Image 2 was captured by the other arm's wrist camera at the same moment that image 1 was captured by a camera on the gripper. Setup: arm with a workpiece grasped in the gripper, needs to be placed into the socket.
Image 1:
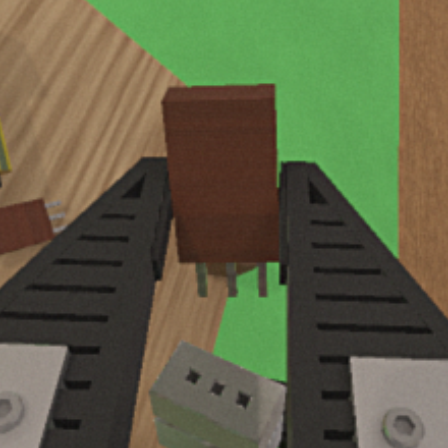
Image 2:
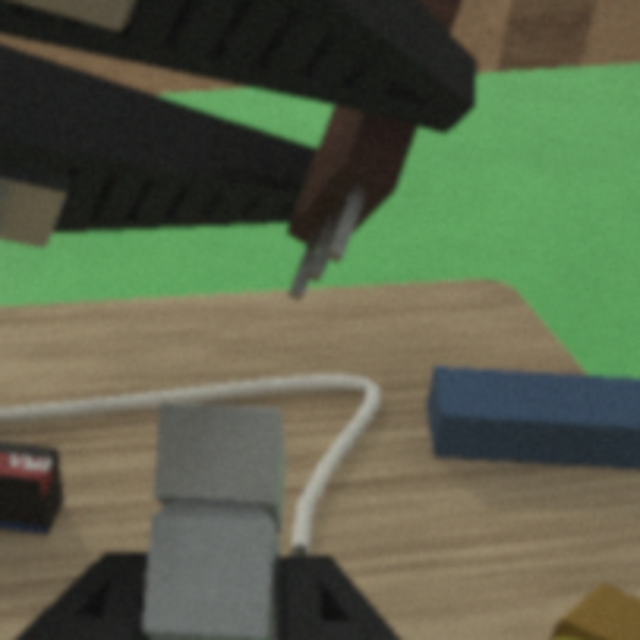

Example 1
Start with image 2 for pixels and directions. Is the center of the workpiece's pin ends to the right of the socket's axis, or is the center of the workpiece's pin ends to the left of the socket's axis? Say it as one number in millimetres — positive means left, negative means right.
-8.0
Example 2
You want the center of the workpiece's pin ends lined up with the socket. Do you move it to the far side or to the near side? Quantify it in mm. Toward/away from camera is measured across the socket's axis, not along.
Near side, 0.2 mm
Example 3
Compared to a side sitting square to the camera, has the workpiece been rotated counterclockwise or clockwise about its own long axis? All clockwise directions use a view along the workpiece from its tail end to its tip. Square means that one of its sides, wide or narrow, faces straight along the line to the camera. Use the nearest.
Counterclockwise
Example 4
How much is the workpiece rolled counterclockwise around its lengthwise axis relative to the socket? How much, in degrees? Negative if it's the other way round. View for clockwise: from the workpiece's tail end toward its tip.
+23.5
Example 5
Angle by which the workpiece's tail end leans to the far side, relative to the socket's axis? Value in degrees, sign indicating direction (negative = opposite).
+9.8
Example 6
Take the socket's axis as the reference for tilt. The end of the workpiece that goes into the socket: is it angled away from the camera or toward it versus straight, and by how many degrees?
Toward the camera, 9.8°
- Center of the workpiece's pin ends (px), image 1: [233, 294]
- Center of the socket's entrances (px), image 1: [217, 388]
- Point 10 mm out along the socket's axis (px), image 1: [216, 358]
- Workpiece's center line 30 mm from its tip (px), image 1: [222, 129]
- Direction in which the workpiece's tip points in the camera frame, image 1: [0.05, 0.91, 0.41]
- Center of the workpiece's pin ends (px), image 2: [313, 277]
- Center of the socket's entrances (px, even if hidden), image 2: [230, 431]
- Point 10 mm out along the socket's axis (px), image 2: [236, 341]
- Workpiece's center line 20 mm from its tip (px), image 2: [367, 131]
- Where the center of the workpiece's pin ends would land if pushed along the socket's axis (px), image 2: [304, 436]
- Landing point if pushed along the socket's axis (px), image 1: [233, 350]
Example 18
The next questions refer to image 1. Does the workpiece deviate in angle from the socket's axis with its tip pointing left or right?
Right
